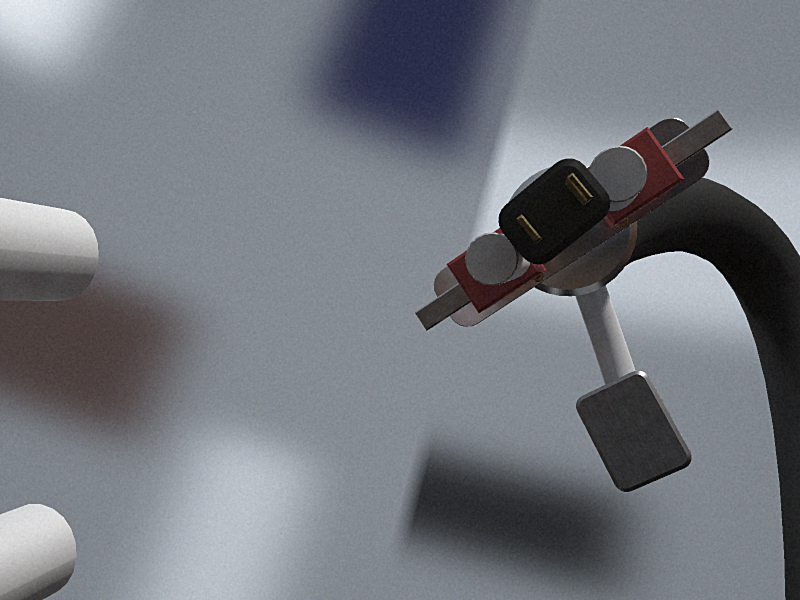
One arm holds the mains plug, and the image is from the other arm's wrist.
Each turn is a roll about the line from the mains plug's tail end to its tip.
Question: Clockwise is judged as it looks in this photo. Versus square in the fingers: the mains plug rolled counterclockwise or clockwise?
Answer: Counterclockwise
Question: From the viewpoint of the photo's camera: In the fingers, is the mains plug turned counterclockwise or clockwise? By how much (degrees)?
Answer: Counterclockwise, 5°
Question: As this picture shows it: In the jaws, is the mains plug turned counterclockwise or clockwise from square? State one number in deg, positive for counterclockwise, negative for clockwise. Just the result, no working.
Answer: 5
